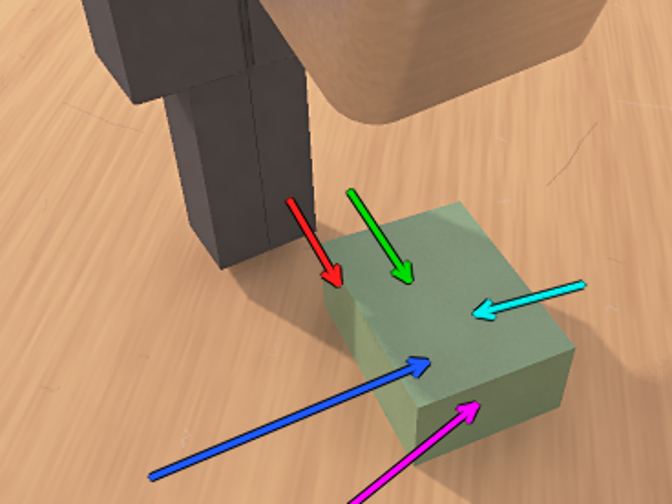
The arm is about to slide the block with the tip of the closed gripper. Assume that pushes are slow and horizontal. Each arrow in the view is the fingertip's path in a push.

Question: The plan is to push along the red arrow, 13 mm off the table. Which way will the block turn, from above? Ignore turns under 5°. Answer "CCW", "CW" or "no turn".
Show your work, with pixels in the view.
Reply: The push goes from (290, 200) to (338, 283).
In the view, it goes mostly down.
The center of mass is at (438, 324). Projected to the push's height, it's at (439, 315).
The push's line passes left of the center of mass.
Pushing down, left of the center of mass, turns it counterclockwise.
Answer: CCW
